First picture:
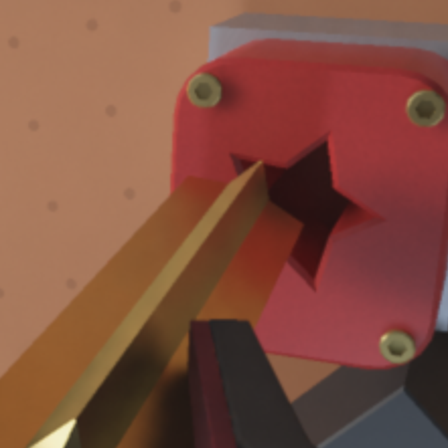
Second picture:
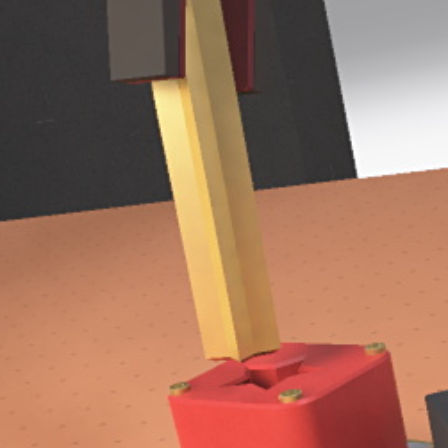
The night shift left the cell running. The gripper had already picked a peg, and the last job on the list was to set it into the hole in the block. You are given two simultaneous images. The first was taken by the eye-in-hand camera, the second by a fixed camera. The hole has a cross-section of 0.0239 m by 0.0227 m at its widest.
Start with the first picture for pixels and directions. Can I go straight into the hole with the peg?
No. Tilt the peg's back end 2° left, pivoting on its leading end. Move the peg 7.6 mm right. Then push it straight in.
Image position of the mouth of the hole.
(296, 210)
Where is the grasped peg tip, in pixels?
(239, 215)
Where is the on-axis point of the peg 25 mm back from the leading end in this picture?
(207, 263)
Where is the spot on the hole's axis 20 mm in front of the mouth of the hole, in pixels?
(271, 243)
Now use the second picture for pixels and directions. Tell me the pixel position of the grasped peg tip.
(245, 354)
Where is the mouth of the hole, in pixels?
(272, 372)
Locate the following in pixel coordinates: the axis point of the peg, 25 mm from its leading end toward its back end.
(227, 258)
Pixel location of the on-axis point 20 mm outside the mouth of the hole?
(255, 299)
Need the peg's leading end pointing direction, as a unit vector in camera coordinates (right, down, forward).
[0.15, 0.92, 0.36]
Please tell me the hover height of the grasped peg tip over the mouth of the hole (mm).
7.7 mm
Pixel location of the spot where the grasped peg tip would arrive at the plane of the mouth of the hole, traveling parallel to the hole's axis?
(252, 383)
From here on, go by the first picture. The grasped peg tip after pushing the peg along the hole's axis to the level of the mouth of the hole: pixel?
(249, 203)
